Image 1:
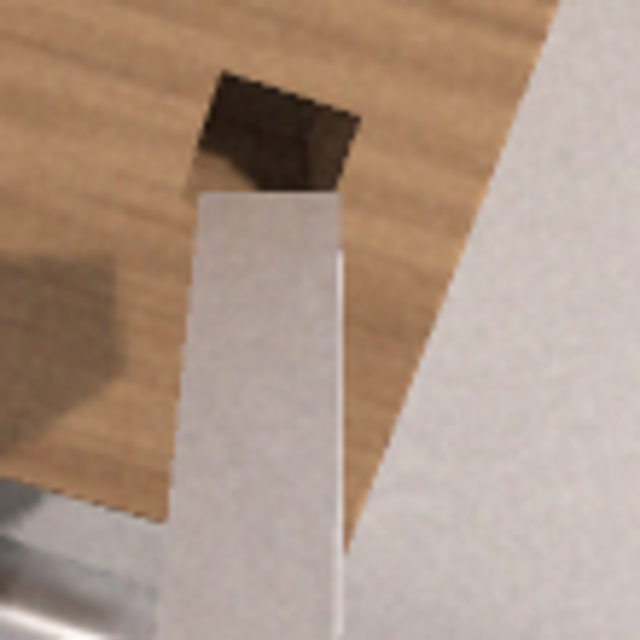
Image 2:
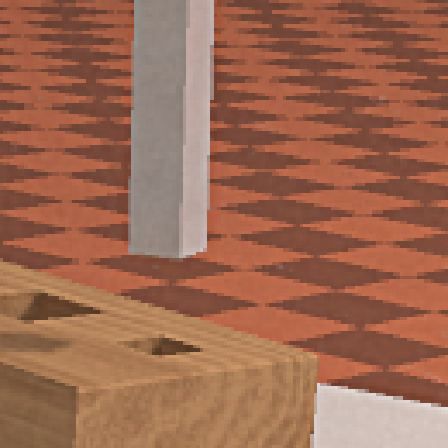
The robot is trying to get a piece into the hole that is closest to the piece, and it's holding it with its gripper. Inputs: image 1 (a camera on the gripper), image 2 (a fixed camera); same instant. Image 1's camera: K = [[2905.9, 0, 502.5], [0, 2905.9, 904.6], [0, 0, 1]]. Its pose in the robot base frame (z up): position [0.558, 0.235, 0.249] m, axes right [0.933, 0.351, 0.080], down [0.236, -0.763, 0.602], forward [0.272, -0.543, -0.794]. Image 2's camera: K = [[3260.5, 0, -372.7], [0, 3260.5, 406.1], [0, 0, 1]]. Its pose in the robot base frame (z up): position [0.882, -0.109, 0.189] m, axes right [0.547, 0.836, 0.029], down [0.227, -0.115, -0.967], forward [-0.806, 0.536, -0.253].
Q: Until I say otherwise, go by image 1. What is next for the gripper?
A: Tilt the piece's rear end 2° right, pivoting on its tip. Twist it 21° clockwise, as seen from its rear end. Then push it straight in.
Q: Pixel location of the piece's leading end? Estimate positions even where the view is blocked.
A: [273, 253]
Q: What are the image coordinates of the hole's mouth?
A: [269, 159]
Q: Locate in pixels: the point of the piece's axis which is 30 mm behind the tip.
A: [258, 545]
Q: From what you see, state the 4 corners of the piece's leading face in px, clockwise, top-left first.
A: [200, 189], [339, 187], [344, 314], [208, 316]
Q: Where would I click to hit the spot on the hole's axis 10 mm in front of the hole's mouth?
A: [272, 234]
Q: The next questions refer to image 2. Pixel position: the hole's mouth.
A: [160, 346]
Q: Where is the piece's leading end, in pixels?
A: [167, 253]
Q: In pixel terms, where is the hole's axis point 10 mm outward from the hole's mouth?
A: [166, 270]
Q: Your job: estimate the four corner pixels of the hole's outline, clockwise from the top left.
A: [115, 342], [163, 336], [206, 349], [158, 356]
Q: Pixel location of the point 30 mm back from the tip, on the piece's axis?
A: [173, 18]
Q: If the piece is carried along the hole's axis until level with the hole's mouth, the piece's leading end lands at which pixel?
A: [160, 346]
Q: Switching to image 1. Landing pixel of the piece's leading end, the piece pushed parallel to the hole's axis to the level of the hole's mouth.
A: [269, 161]
